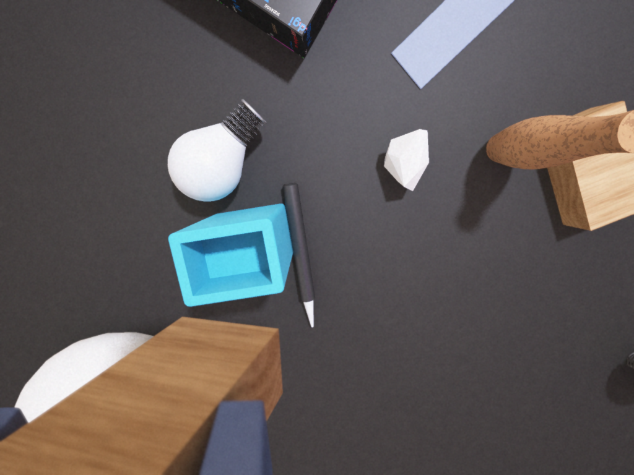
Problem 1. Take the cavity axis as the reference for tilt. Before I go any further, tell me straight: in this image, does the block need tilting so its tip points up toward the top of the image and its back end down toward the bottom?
No
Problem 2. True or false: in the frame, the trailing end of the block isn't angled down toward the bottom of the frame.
False
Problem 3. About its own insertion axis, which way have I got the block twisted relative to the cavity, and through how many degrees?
Clockwise, through 8 degrees.
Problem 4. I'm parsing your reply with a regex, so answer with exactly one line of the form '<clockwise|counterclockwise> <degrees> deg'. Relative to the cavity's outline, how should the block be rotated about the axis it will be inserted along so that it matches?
counterclockwise 8 deg
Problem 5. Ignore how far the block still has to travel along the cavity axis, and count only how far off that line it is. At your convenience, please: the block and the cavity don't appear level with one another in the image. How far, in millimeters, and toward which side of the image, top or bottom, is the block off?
Toward the bottom, 15.7 mm
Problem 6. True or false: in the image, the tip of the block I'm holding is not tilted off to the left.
True
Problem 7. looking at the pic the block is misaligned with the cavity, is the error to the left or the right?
to the right
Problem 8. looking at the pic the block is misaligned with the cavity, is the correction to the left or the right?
to the left
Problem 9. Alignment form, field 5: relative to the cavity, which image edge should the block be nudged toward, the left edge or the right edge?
Left edge
